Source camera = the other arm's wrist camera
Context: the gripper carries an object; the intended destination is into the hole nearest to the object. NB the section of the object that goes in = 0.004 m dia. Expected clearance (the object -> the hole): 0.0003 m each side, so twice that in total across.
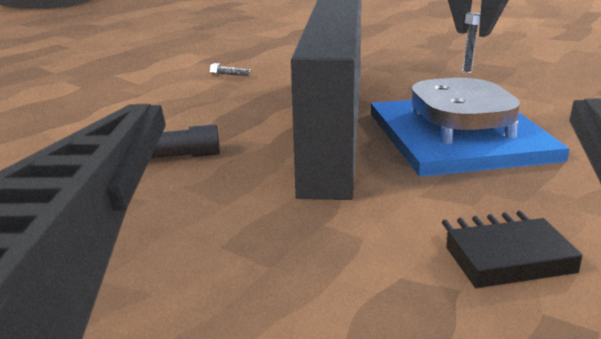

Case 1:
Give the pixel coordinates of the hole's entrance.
[458, 100]
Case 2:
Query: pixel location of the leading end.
[467, 71]
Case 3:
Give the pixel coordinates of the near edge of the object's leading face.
[466, 72]
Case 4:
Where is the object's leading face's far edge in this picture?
[467, 70]
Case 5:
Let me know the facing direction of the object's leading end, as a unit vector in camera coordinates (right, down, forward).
[-0.07, 0.93, 0.36]
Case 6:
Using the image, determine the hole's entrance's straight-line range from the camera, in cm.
25.7 cm
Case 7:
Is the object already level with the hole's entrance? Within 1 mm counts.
No
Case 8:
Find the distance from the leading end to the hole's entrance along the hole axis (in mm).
12.5
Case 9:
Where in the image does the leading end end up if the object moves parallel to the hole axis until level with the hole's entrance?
[464, 102]
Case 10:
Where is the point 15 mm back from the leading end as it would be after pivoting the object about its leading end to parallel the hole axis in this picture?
[470, 33]
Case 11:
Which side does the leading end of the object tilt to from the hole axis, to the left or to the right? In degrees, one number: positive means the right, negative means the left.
-3
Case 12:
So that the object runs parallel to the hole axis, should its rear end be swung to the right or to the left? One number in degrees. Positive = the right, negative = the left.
-3
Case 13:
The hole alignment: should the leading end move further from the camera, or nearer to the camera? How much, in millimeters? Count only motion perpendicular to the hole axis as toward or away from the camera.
1.1 mm further
